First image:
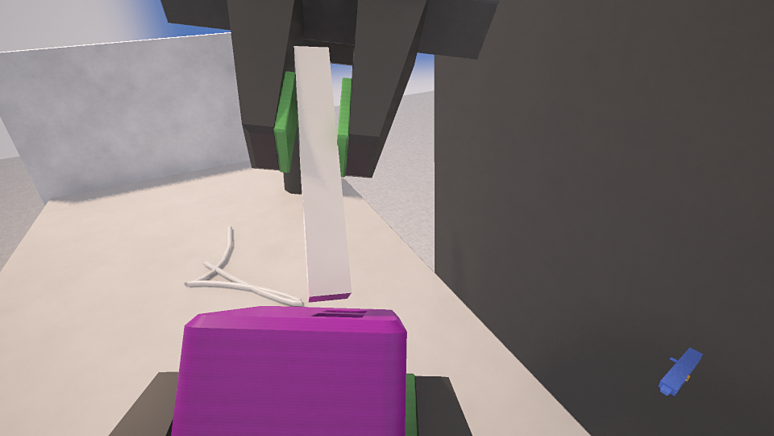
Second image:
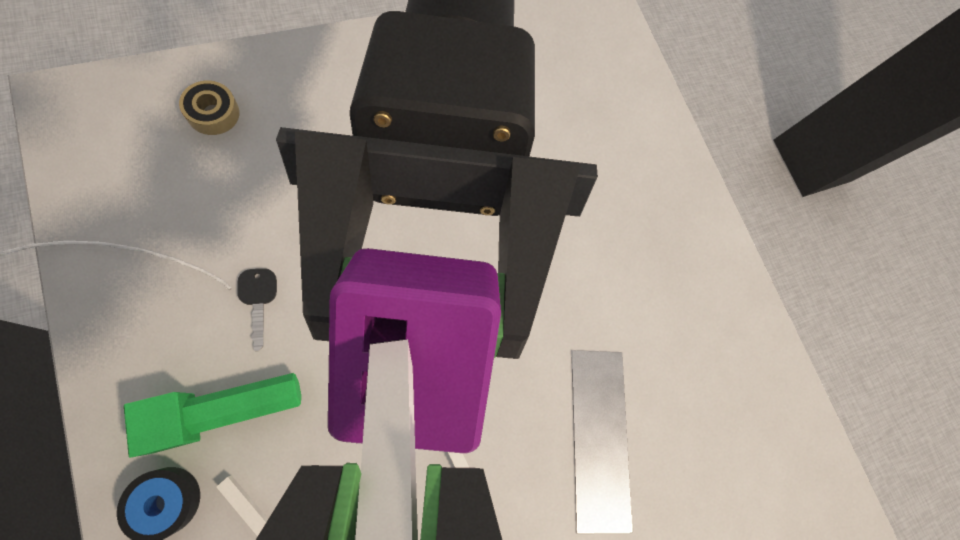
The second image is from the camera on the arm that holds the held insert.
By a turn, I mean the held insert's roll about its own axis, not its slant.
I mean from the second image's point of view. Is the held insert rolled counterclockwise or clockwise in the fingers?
counterclockwise

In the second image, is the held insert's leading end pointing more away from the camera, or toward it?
away
